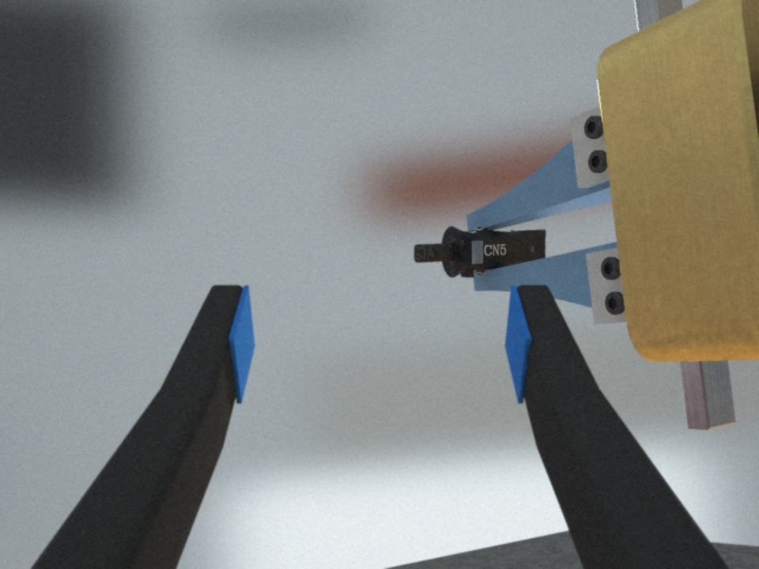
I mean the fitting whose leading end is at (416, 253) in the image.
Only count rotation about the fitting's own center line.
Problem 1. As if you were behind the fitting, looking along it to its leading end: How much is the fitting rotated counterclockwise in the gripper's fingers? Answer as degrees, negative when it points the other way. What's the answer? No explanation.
11
